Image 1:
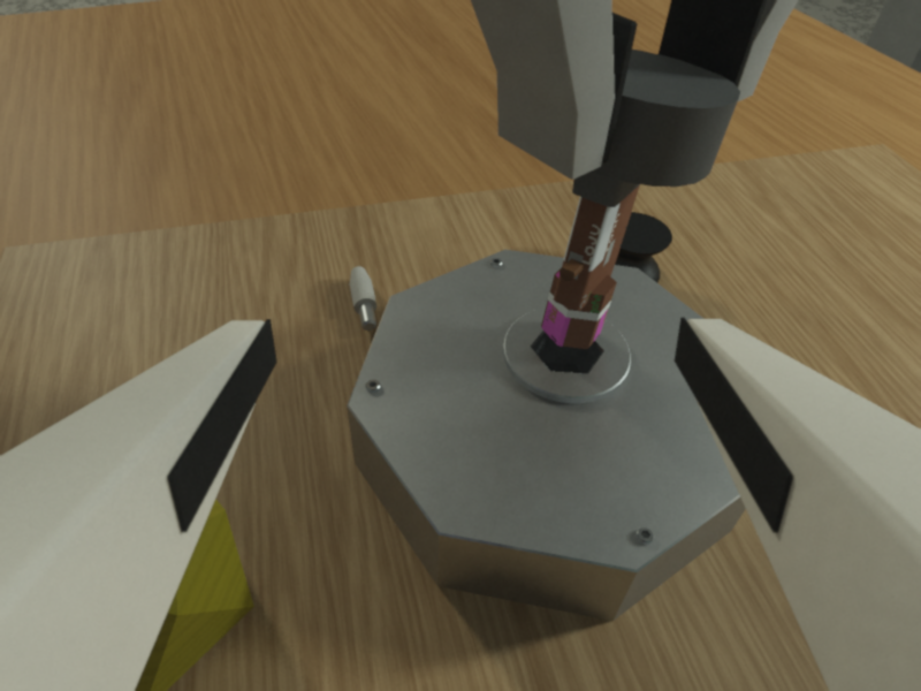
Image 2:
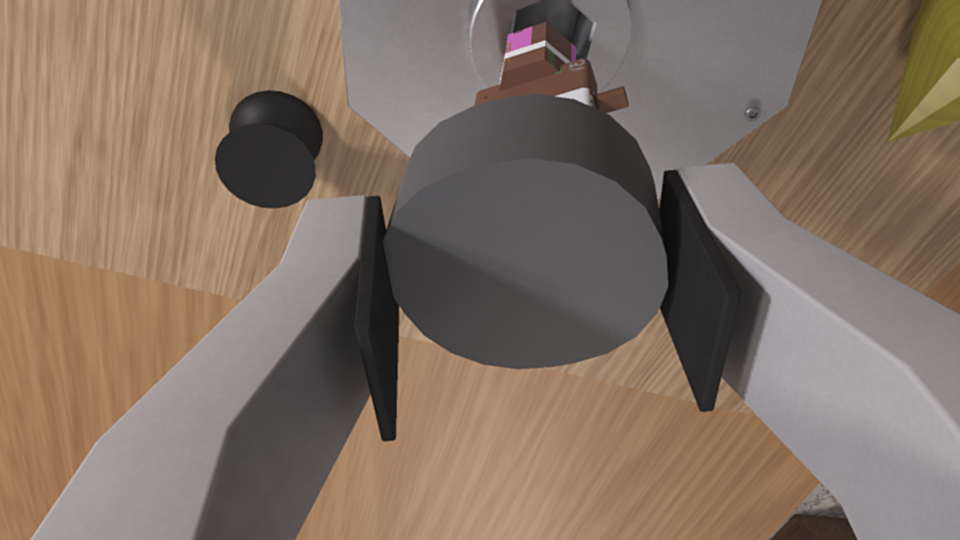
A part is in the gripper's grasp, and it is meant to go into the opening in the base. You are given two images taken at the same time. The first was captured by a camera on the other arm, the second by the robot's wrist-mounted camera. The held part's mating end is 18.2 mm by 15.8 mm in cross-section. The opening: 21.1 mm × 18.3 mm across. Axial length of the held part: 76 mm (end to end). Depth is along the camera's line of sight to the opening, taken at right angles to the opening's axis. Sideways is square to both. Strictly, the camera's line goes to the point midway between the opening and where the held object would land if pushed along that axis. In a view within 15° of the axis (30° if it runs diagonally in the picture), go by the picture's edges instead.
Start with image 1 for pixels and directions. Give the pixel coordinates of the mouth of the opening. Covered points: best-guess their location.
(567, 348)
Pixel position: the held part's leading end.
(569, 332)
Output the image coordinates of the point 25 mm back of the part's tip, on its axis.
(590, 261)
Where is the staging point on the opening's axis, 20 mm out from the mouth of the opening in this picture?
(577, 299)
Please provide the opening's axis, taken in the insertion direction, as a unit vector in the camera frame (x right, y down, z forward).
[-0.03, 0.70, 0.72]
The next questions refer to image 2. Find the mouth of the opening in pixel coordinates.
(550, 40)
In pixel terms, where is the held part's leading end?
(538, 57)
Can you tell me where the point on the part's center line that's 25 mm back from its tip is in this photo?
(534, 111)
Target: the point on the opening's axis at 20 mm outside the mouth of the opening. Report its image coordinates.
(564, 76)
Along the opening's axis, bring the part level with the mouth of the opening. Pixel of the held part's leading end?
(536, 52)
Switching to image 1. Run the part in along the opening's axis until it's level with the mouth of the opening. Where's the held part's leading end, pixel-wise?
(568, 338)
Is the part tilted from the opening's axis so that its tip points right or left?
Left
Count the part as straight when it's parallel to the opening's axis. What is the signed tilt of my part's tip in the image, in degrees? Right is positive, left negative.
-3°
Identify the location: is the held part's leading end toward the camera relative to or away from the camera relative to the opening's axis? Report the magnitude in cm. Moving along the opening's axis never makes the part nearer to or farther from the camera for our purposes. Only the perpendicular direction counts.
0.4 cm away
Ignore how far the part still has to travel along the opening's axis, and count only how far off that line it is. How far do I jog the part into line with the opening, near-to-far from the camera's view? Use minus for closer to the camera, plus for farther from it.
-4 mm
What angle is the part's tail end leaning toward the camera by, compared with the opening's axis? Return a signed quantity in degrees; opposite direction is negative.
-9
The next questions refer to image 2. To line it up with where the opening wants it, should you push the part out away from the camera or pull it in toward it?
Pull in
